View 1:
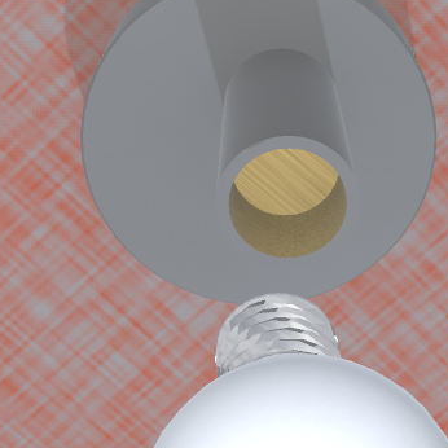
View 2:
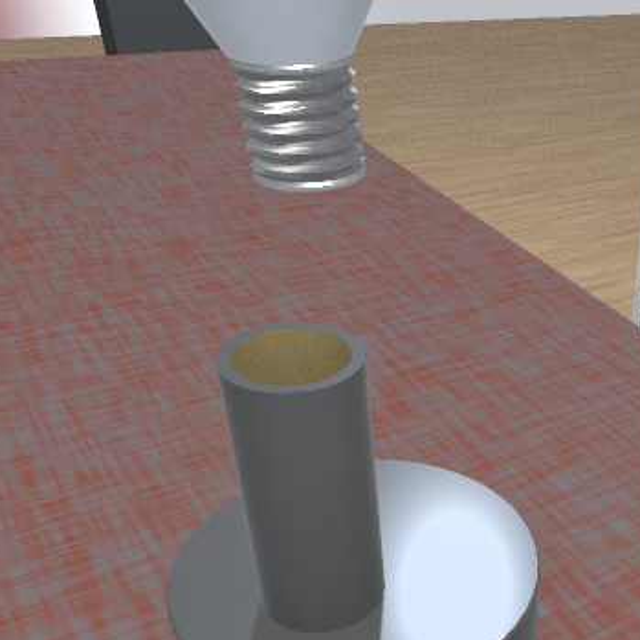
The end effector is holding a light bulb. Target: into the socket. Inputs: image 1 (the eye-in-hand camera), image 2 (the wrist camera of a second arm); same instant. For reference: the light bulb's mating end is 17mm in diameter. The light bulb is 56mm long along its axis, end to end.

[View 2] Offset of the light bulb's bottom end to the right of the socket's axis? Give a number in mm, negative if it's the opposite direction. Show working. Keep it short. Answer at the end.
Leading end at (311, 174), socket at (291, 355)
Gap along the axis ≈ 25.5 mm
Pushed straight in, it lands at (327, 328)
Its miss has a component of 39.2 px to the right
Scale that way ≈ 6.47 px/mm
Offset = 39.2 / 6.47 = 6.1 mm
Answer: 6.1

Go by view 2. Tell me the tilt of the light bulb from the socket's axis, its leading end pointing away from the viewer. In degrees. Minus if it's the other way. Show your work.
If it were straight, the light bulb would be seen about 71° from end-on
It's seen about 72° from end-on
Its tail end leans 72 - 71 = 1° away from the viewer, so its leading end points toward the viewer
Answer: -1

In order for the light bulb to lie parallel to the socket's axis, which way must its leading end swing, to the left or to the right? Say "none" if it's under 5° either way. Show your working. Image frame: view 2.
Leading end at (311, 174)
20 mm back along its center line: (286, 27)
If it were straight, that would be at (294, 28)
The difference has a component of 8.5 px to the left
At about 7.73 px/mm, that's 8.5 / 7.73 = 1.1 mm
Its tail end leans asin(1.1 / 20) = 3° that way, so its leading end points to the right
Answer: none

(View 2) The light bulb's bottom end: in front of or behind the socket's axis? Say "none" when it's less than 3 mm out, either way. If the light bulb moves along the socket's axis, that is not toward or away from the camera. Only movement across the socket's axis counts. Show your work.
View 2: leading end at (311, 174), socket at (291, 355)
View 1: leading end at (275, 344), socket at (287, 204)
Let g be the gap along the axis, d the offset away from view 2's camera, and s the offset to the right in view 2
s ≈ 6.1 mm
In view 2 it looks 26.4 mm out along the axis: 0.87 g + 0.49 d - 0.01 s = 26.4
In view 1 it looks 19.1 mm out along the axis: 0.39 g + 0.87 d + 0.31 s = 19.1
Solving: g = 25.8 mm, d = 8.2 mm
Answer: Behind
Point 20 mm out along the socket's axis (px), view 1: (291, 260)
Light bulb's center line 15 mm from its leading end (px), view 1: (284, 405)
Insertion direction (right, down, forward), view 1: [-0.03, -0.33, 0.94]
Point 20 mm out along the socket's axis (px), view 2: (274, 233)
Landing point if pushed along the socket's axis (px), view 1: (273, 263)

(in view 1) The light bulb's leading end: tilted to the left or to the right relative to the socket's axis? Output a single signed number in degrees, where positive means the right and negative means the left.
-3

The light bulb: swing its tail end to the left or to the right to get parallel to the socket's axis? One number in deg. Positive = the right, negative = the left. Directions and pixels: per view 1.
-3
